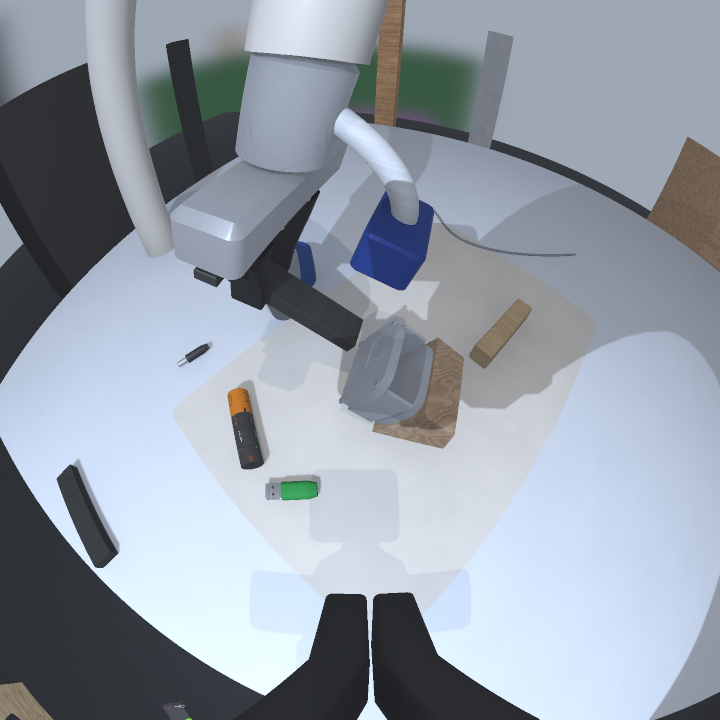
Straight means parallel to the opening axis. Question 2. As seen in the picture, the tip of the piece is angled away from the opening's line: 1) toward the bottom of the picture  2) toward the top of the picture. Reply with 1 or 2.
2

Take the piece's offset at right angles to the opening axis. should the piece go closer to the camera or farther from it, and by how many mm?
closer to the camera, 6.2 mm

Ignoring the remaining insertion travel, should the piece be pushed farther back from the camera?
No.

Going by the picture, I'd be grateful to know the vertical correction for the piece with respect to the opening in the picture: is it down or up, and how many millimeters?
Down, 2.0 mm

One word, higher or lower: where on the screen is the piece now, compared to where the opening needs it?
higher
